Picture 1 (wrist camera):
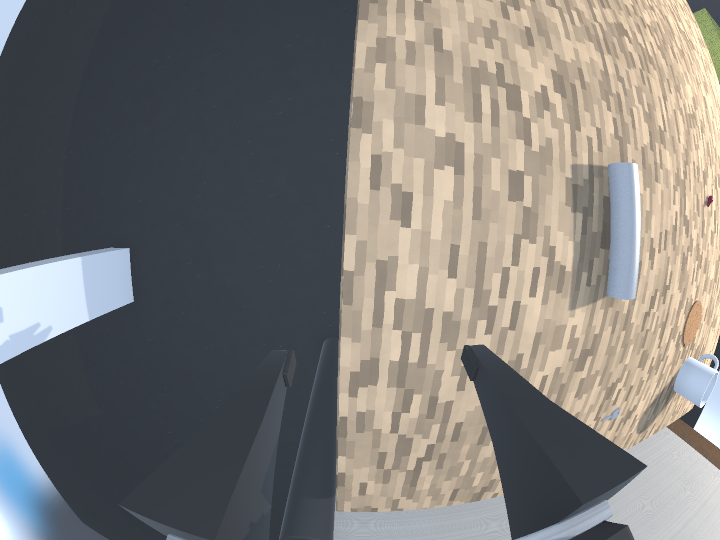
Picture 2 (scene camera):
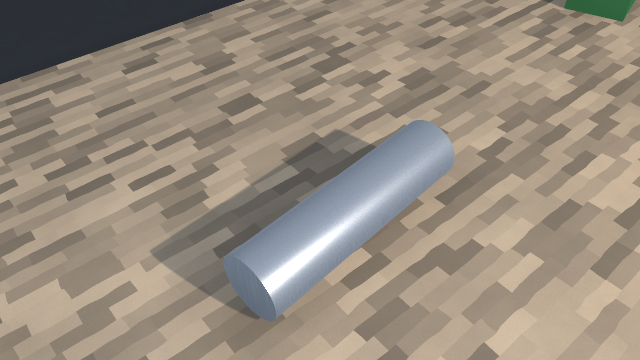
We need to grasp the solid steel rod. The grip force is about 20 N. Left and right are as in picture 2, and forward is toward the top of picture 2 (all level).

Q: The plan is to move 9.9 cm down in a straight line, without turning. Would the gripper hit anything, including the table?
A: No
